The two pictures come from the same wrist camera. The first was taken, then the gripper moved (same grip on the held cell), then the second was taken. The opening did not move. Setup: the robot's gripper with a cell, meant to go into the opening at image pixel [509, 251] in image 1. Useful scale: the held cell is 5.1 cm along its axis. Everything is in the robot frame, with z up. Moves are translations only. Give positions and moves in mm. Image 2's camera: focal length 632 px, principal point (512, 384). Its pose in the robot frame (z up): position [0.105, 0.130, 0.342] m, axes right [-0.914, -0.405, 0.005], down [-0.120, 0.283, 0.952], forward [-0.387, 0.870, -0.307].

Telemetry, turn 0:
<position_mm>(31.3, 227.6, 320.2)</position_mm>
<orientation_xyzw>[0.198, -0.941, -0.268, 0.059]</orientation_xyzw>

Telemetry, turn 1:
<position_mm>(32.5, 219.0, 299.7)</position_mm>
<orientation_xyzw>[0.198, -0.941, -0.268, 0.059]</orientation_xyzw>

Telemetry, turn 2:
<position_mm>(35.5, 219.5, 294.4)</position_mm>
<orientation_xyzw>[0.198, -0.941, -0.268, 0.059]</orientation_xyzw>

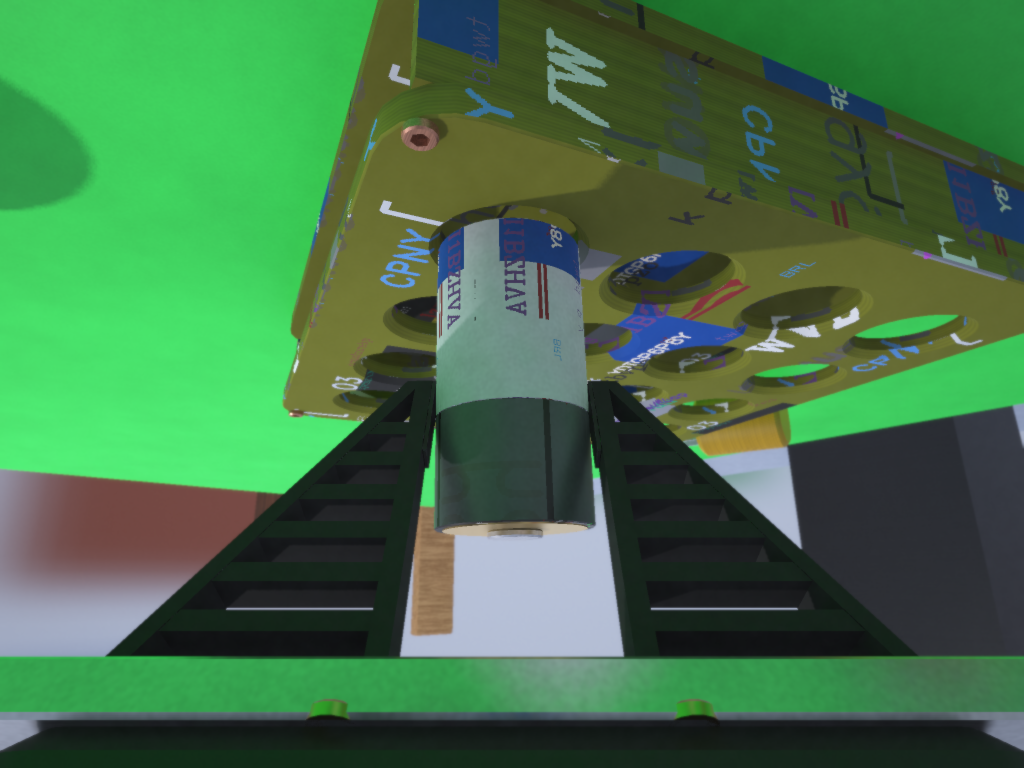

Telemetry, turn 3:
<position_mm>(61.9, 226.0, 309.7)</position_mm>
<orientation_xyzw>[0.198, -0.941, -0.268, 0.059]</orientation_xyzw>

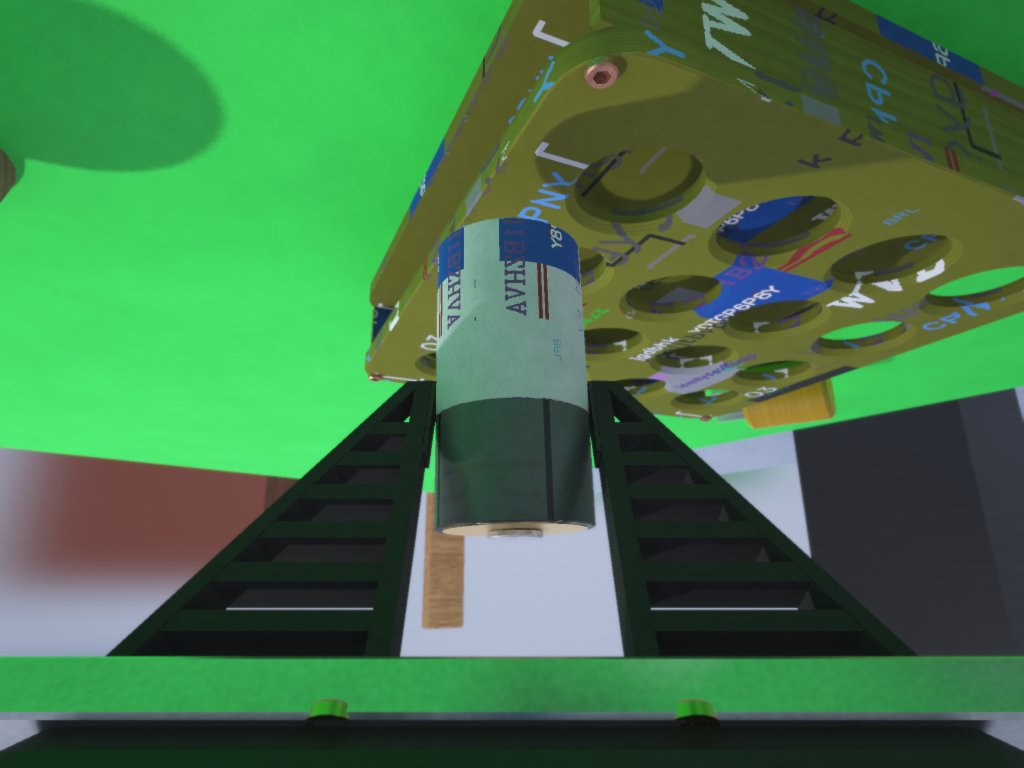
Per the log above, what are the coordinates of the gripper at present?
(61.9, 226.0, 309.7)
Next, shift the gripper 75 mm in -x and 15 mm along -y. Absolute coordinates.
(-13.1, 211.0, 309.7)
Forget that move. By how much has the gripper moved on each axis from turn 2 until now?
(26.4, 6.5, 15.3)
